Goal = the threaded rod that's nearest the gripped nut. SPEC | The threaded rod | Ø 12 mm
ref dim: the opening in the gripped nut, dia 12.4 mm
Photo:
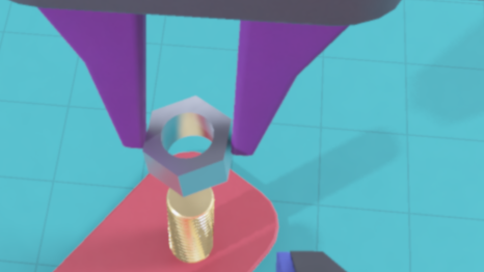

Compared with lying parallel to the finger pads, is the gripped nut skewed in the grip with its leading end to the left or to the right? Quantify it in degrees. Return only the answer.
Right, 7°
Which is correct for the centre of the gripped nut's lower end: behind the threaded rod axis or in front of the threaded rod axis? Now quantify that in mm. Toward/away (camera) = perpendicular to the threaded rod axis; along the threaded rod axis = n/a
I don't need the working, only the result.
Behind, 4.9 mm
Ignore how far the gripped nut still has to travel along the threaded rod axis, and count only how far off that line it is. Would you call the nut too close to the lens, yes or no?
No
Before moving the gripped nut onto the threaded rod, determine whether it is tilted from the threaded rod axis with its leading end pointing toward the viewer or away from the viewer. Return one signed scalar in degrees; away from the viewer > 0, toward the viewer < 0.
-3
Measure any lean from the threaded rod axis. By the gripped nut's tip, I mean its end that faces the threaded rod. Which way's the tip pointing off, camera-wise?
Toward the camera.
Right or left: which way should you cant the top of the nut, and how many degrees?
Right, 6 degrees
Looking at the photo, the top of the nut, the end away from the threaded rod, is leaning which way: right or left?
left
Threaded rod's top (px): (190, 196)
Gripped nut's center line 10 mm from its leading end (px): (187, 135)
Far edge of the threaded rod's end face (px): (189, 176)
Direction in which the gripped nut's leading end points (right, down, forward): [0.12, 0.60, 0.79]
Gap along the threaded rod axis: 11.6 mm
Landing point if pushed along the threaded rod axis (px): (192, 179)
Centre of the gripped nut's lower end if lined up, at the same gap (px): (189, 175)
